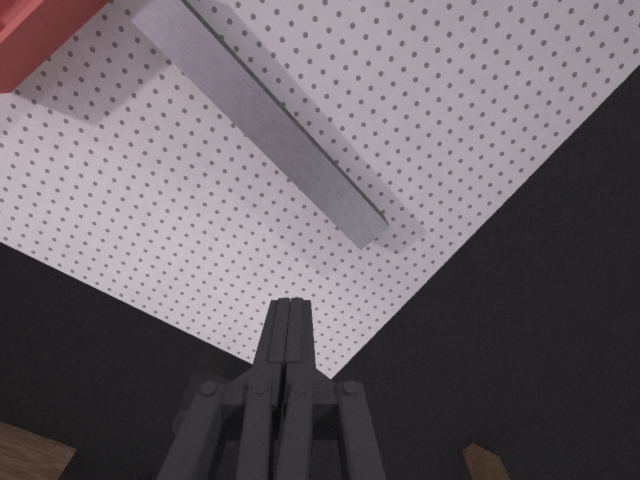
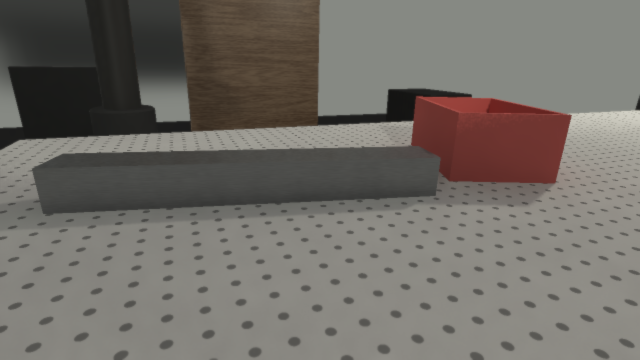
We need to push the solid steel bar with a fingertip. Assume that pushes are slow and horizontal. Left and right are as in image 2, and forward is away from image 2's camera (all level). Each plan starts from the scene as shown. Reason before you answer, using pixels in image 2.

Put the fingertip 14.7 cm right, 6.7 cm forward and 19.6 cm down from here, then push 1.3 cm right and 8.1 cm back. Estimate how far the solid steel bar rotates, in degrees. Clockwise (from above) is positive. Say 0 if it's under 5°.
Center of mass: (256, 175)
Path: (373, 156) to (407, 186)
Looking along the push, its line passes 10.6 cm left of the center of mass.
Pushing on the left turns it clockwise.
Answer: 19

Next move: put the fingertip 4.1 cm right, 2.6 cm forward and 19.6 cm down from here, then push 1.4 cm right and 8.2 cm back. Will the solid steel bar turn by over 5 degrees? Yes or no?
Center of mass: (256, 175)
Path: (249, 166) to (247, 205)
Looking along the push, its line passes 0.5 cm right of the center of mass.
Pushing on the right turns it counterclockwise.
Answer: Yes
